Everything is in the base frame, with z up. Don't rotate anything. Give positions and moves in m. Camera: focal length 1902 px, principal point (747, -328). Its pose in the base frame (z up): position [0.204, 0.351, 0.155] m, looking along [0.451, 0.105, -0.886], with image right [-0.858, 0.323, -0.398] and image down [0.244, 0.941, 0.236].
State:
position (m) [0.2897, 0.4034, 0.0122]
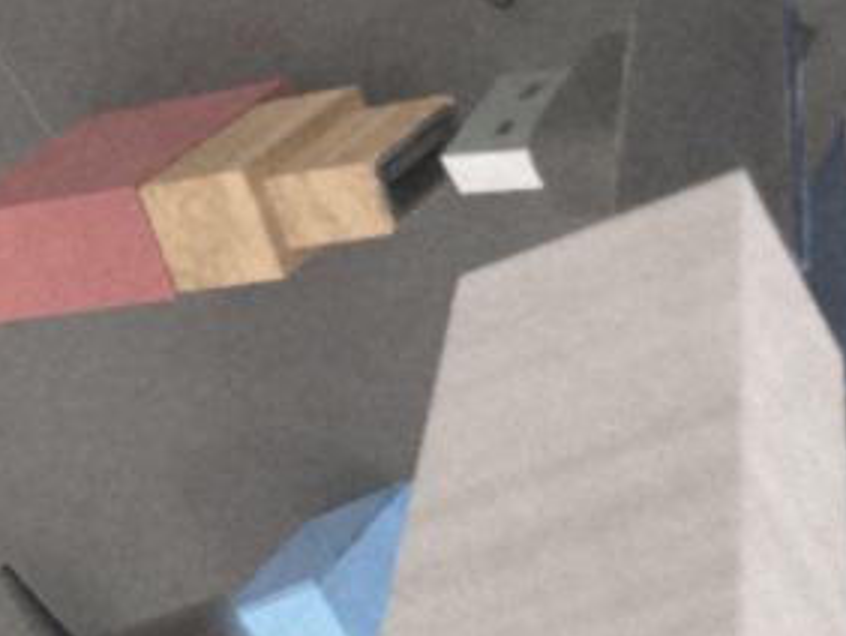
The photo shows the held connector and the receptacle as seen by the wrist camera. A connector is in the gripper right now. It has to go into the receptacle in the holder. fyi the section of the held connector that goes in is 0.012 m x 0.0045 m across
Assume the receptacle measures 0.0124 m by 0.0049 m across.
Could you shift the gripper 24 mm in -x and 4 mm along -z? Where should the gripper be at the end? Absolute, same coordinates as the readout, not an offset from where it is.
[0.2657, 0.4034, 0.0082]
